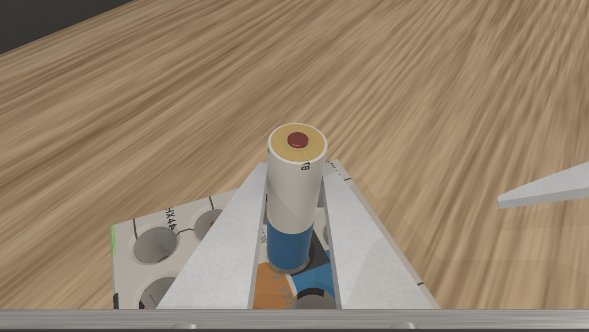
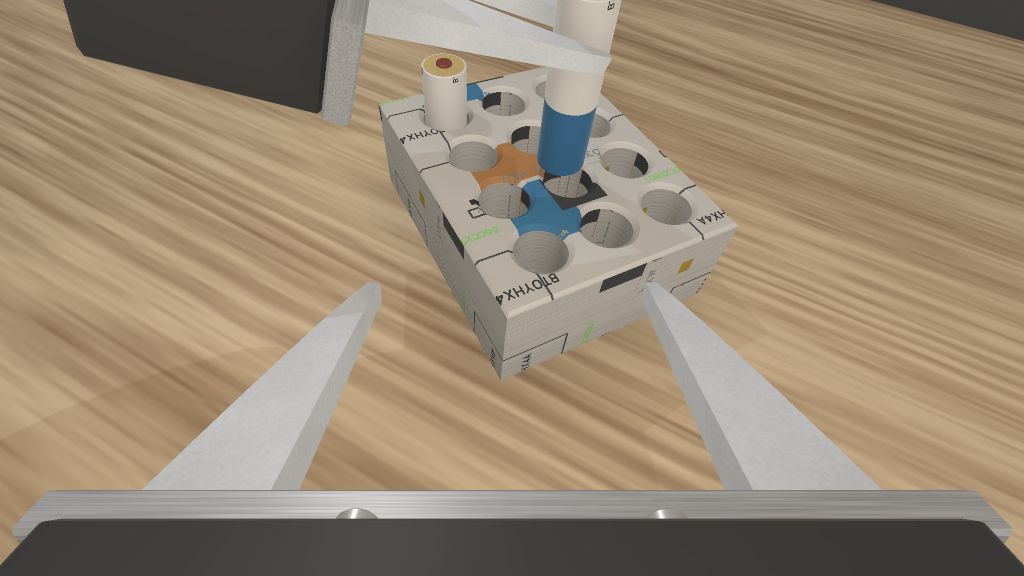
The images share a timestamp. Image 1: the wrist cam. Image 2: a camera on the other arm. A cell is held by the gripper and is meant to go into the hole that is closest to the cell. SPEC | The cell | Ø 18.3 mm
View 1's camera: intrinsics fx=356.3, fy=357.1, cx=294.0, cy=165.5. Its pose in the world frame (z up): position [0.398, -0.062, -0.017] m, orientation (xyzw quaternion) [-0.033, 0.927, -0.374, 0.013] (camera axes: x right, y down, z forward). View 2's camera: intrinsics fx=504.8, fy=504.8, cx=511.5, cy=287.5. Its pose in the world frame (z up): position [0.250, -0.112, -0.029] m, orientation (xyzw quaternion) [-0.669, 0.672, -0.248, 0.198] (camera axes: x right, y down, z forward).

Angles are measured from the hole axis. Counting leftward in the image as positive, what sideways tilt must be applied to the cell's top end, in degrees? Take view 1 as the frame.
3.5°
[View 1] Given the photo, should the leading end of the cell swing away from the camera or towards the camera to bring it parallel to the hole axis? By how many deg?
1.1° towards
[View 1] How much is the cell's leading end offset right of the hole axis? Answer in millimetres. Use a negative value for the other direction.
-0.6
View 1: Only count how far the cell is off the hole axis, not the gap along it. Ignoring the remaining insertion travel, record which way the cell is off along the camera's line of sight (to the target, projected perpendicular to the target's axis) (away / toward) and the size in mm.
Toward, 4.4 mm
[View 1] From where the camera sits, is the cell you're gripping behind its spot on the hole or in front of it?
In front
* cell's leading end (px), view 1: (287, 250)
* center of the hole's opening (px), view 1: (289, 251)
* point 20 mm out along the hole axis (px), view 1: (288, 226)
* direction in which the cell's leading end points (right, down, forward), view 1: [-0.06, 0.68, 0.73]
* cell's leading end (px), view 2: (560, 159)
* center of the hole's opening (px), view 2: (568, 177)
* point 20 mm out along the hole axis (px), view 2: (576, 135)
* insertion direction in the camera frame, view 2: [-0.07, 0.60, 0.80]
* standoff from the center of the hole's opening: 8.3 mm
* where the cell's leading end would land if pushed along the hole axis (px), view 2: (557, 176)
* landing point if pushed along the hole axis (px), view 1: (287, 260)
